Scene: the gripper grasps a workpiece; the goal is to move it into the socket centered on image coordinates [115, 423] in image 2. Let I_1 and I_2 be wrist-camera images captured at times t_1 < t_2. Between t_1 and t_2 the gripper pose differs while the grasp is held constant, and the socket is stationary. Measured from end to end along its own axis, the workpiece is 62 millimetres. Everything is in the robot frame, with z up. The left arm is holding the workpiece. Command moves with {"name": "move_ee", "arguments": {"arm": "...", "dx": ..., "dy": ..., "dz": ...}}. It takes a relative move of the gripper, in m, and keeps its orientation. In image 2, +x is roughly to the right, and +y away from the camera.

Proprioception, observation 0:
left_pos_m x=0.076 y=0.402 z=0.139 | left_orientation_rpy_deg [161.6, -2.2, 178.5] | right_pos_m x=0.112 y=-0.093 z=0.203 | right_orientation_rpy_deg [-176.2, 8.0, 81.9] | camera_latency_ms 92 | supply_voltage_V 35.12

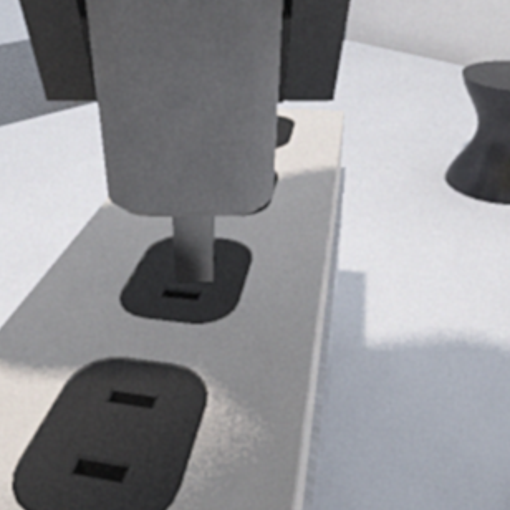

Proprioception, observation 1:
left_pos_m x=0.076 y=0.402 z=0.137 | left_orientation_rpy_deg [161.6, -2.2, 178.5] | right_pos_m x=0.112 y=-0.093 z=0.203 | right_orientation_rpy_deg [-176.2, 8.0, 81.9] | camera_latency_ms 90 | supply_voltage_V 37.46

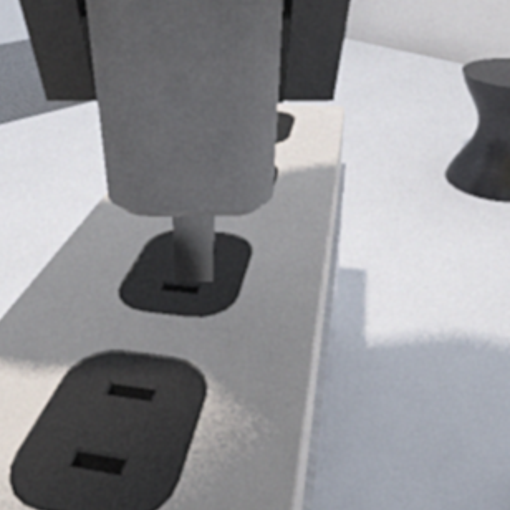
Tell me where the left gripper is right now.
x=0.076 y=0.402 z=0.137
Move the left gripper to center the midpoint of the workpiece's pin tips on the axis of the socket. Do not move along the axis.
{"name": "move_ee", "arguments": {"arm": "left", "dx": -0.012, "dy": -0.028, "dz": 0.000}}
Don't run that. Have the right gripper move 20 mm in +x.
{"name": "move_ee", "arguments": {"arm": "right", "dx": 0.020, "dy": 0.000, "dz": 0.000}}
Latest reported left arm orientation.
[161.6, -2.2, 178.5]
